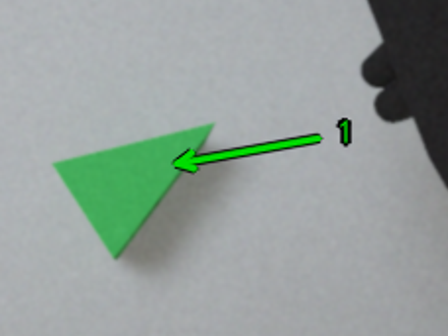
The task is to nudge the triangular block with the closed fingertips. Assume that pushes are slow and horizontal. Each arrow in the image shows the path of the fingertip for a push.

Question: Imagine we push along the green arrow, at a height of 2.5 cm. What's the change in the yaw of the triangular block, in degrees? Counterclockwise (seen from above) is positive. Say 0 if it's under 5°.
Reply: 29
